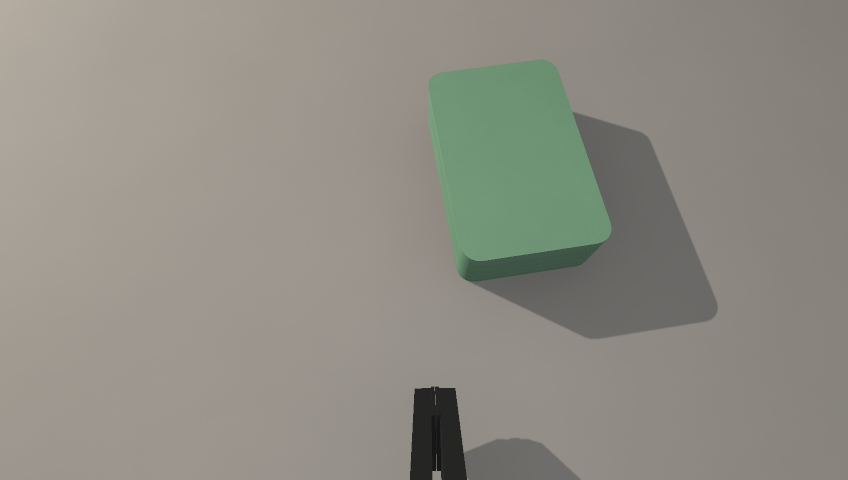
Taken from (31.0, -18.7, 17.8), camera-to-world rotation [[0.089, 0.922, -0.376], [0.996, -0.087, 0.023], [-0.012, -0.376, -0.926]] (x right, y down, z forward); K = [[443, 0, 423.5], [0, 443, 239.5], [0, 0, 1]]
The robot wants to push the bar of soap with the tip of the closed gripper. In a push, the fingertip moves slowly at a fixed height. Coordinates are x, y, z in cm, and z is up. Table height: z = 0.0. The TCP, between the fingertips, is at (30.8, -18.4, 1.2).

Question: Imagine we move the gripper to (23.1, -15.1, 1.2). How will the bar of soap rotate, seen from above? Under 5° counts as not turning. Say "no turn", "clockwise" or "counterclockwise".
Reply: no turn

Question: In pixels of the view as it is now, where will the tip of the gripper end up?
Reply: (497, 206)

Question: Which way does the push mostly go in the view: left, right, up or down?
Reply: up

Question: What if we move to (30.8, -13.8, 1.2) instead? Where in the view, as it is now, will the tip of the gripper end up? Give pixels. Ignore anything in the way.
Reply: (565, 399)
